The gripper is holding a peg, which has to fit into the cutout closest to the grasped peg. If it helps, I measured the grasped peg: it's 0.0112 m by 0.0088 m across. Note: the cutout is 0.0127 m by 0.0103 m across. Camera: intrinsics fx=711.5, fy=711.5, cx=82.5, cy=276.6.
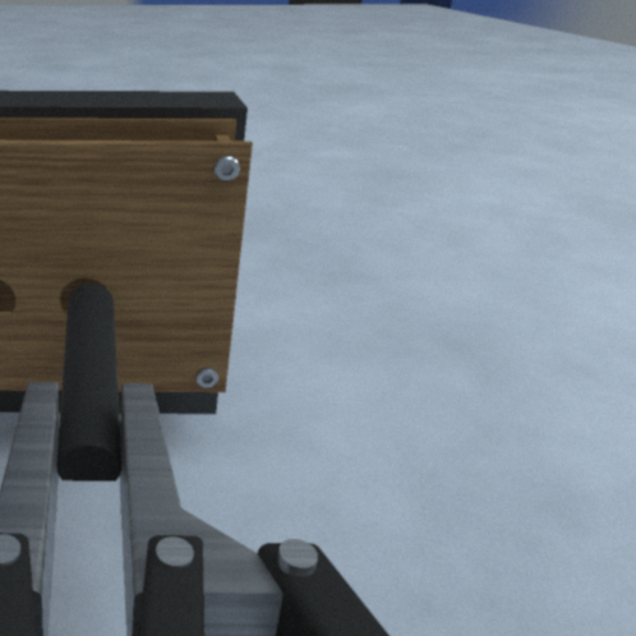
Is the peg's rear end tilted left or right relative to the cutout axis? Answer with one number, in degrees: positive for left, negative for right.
0.0
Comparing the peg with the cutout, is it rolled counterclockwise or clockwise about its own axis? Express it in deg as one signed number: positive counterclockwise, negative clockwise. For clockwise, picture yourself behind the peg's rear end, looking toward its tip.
-0.2
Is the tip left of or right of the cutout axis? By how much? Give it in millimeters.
right, 1 mm
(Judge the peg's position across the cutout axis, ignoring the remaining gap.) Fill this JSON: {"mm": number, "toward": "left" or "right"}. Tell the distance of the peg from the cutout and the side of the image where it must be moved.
{"mm": 1, "toward": "left"}
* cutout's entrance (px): (85,301)
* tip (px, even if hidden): (90,302)
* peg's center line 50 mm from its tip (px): (89,433)
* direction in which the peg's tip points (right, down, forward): [0.01, -0.44, 0.90]
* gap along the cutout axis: 2 mm
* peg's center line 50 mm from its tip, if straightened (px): (89,433)
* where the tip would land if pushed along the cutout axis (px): (90,299)
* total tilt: 0.0°
